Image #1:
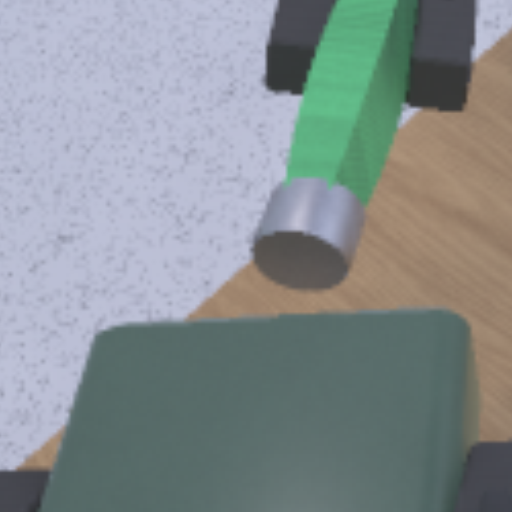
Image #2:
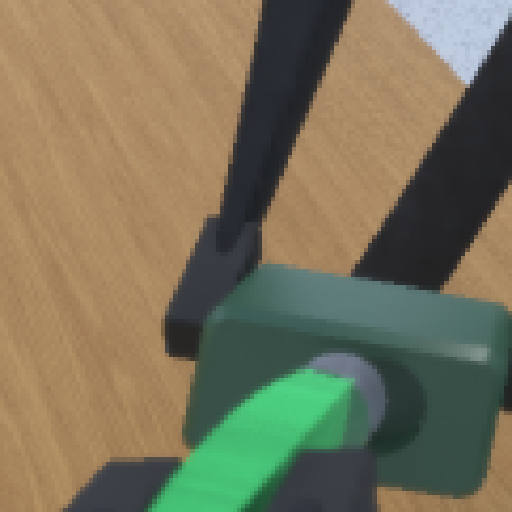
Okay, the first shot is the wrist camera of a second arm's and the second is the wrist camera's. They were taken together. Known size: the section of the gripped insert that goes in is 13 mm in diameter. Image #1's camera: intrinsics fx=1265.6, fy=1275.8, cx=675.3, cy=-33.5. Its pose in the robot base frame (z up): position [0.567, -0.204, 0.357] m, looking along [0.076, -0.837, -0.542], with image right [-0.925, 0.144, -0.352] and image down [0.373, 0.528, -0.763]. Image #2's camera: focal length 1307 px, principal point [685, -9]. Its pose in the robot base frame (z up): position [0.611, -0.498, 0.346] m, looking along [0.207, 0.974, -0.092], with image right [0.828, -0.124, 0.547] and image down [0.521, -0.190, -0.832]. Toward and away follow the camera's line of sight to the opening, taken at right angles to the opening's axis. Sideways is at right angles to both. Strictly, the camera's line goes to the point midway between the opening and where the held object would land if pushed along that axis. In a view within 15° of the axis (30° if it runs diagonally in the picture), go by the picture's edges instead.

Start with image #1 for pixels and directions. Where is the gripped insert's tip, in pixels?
[299, 261]
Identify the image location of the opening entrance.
[260, 360]
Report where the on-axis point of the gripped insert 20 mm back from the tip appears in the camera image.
[339, 146]
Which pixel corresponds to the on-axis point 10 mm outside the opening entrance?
[273, 292]
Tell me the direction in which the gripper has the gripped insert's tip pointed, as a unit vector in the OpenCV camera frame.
[-0.05, 0.63, -0.78]
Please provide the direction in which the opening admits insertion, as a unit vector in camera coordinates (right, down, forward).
[0.07, 0.65, -0.76]
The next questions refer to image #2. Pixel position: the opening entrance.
[375, 407]
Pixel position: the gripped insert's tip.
[340, 397]
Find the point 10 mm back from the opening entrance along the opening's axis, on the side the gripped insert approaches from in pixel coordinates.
[364, 432]
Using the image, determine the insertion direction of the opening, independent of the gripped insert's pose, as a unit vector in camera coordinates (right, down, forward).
[-0.09, -0.03, 1.00]
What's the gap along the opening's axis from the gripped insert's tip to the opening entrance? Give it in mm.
11.0 mm
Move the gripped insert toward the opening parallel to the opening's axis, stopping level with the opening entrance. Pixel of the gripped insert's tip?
[354, 371]
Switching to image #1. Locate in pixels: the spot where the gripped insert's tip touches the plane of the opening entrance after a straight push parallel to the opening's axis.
[286, 336]
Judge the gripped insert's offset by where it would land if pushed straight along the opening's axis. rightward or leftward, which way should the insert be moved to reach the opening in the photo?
leftward
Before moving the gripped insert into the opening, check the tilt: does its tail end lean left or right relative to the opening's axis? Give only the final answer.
right
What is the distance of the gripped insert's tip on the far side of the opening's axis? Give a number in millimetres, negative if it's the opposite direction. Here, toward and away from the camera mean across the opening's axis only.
-5.7
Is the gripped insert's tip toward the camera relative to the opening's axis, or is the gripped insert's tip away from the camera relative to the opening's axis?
toward
